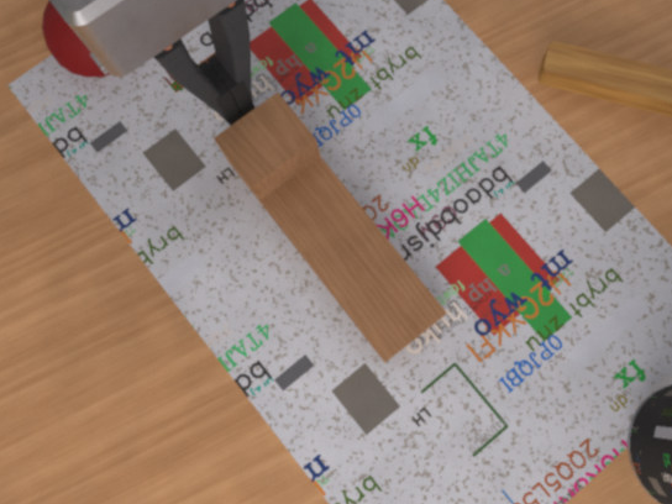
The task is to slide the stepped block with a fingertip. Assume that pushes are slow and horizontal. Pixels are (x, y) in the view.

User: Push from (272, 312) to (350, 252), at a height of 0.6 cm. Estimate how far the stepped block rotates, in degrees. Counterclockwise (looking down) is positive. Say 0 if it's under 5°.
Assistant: 26

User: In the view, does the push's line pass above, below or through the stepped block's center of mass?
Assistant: Below it

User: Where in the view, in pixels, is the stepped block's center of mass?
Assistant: (313, 208)
